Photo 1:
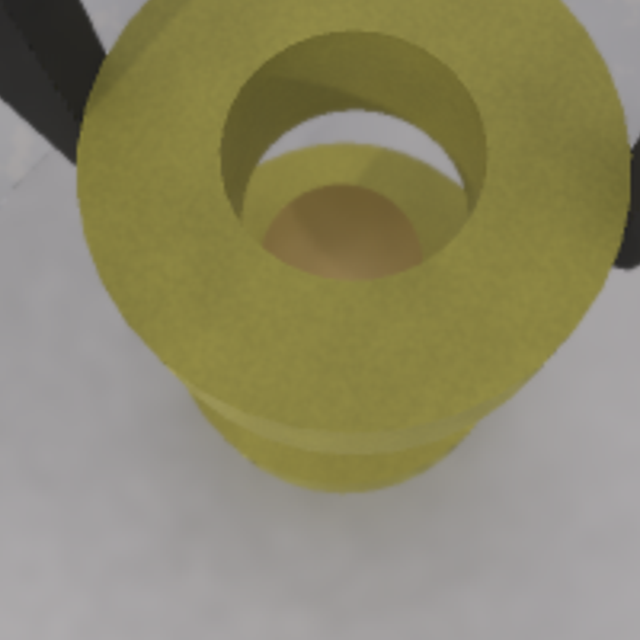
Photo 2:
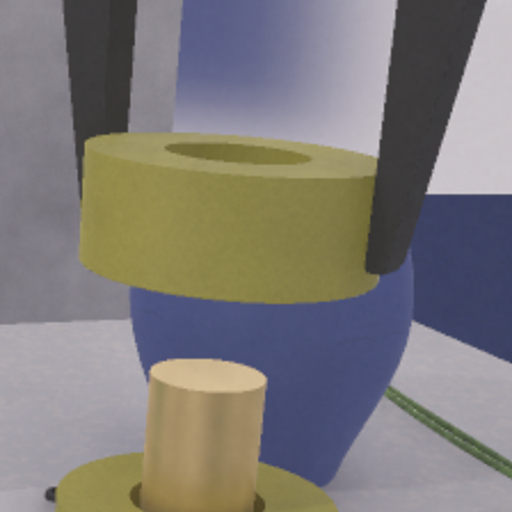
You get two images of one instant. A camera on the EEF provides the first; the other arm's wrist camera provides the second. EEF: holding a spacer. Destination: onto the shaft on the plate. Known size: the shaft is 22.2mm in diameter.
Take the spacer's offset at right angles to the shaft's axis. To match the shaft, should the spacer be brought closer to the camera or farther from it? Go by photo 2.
Farther
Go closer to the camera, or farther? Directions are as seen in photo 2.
Farther.
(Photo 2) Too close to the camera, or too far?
Too close.
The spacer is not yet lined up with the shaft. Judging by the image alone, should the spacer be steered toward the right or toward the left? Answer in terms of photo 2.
Toward the left
